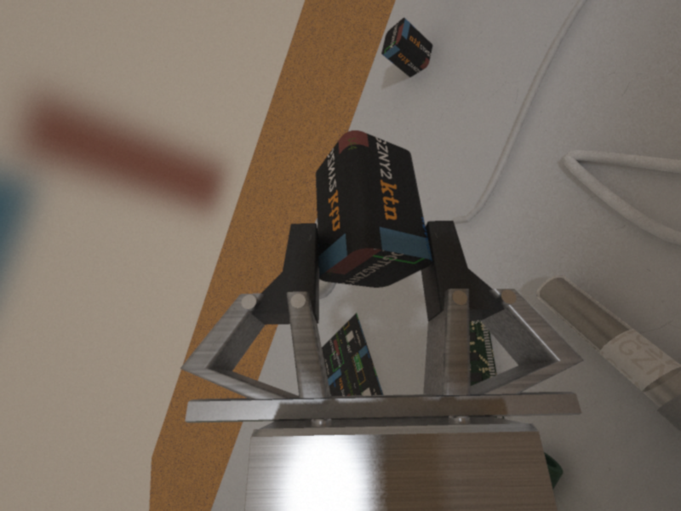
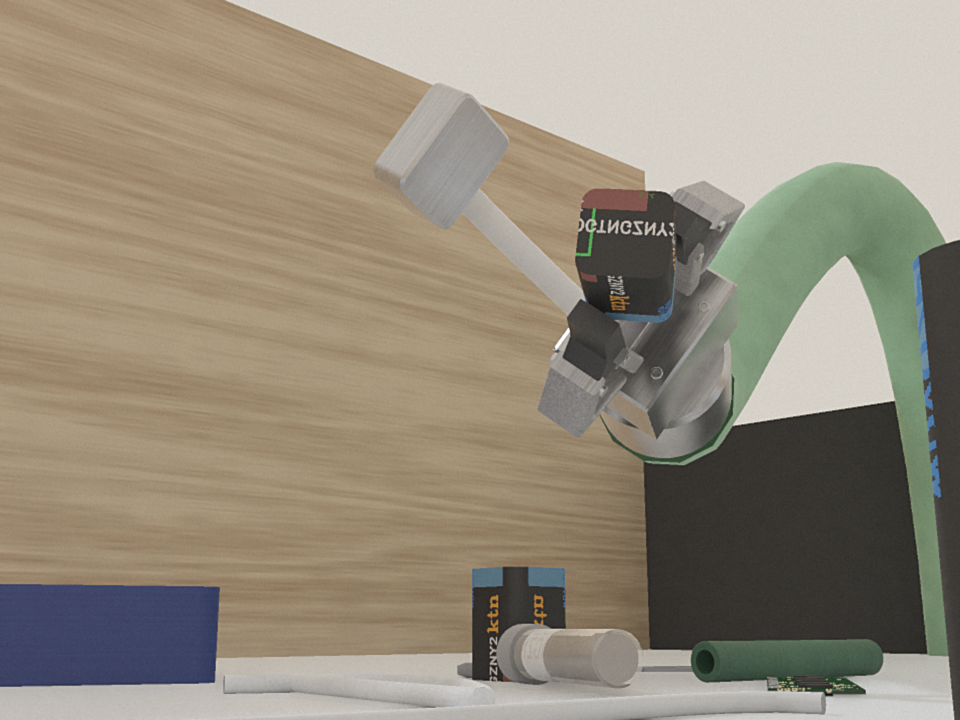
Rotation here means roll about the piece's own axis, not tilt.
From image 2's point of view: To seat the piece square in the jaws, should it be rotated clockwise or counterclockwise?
Clockwise
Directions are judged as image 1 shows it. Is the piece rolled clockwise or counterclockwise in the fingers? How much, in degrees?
30° clockwise
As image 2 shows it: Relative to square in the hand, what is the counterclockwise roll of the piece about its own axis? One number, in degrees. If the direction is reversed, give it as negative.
+30
